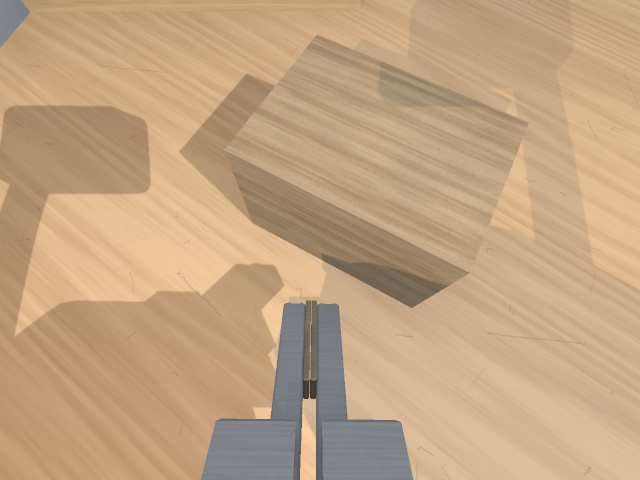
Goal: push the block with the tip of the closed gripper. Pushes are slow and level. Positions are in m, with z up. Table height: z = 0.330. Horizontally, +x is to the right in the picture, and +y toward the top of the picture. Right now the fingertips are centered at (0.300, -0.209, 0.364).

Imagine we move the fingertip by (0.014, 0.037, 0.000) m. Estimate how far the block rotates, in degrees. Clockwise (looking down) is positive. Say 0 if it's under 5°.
0
